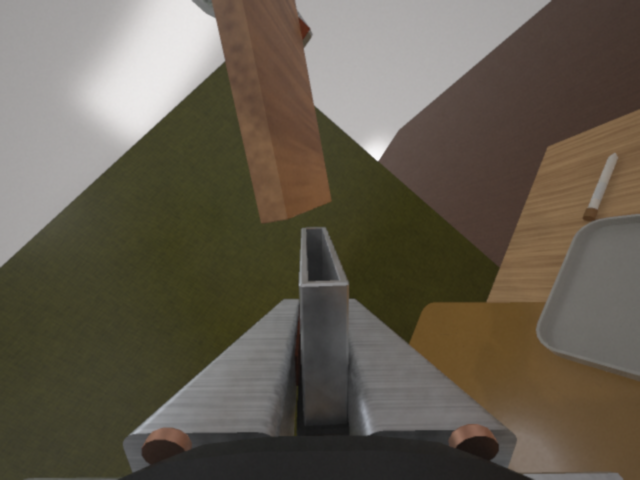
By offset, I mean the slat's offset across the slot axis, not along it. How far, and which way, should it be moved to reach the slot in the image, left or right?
2.5 mm right
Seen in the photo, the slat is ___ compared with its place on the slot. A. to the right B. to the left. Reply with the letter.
B
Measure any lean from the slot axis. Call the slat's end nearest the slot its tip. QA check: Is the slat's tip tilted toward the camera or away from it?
The tip is tilted 4° toward the camera.
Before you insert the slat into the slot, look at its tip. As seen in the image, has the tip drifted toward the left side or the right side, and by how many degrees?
The right side, 10 degrees
